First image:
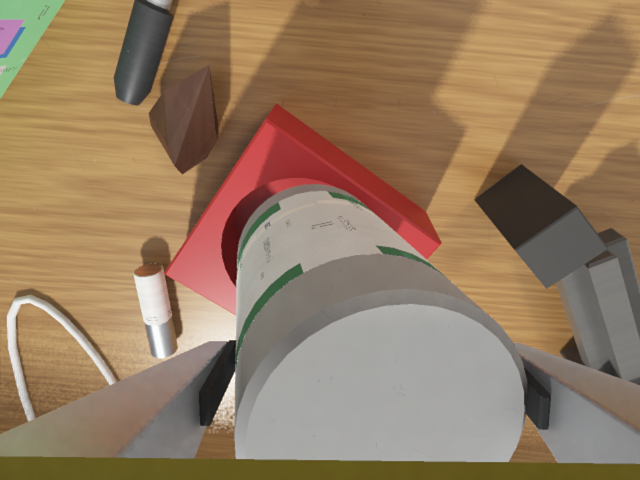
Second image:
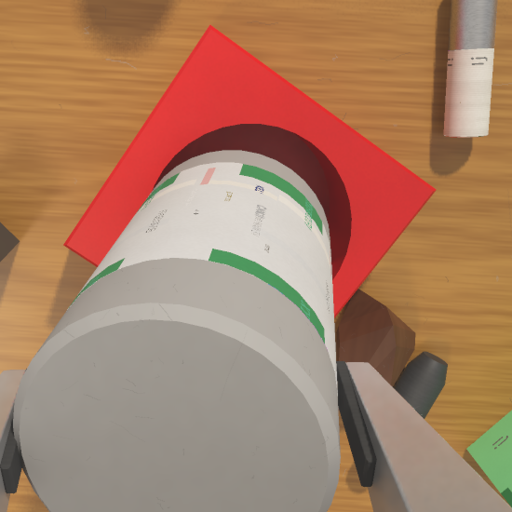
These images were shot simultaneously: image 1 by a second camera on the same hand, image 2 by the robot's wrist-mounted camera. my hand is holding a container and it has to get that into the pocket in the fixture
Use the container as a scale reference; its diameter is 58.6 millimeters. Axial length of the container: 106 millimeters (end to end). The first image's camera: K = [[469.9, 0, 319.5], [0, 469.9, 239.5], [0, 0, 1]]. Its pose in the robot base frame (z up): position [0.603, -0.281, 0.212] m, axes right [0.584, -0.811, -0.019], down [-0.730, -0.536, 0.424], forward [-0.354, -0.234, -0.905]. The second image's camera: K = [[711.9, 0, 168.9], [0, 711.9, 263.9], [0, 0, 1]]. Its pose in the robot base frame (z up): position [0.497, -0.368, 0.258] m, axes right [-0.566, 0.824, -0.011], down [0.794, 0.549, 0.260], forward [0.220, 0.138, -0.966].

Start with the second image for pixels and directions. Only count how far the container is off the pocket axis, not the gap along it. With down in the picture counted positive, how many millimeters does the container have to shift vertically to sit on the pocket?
-2.7 mm
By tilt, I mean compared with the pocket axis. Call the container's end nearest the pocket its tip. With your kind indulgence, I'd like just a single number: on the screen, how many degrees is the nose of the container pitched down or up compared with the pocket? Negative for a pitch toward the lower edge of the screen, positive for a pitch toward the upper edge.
+8°
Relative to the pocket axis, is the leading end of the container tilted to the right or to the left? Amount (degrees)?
right, 10 degrees
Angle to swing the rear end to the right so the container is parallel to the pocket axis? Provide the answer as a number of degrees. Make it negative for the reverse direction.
10
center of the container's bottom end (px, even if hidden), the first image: [311, 255]
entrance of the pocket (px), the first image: [299, 252]
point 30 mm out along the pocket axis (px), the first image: [294, 290]
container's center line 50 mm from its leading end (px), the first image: [334, 308]
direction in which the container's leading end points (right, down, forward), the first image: [-0.16, -0.29, 0.94]
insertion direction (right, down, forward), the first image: [0.02, -0.42, 0.91]
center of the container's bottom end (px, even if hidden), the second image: [232, 241]
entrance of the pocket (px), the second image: [248, 228]
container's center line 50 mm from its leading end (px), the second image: [211, 314]
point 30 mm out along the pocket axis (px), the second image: [258, 251]
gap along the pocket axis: 7.1 mm
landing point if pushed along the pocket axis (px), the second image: [231, 236]
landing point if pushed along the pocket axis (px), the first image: [311, 247]
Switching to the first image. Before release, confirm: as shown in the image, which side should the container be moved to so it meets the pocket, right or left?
Left
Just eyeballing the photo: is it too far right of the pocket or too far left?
It's too far right.
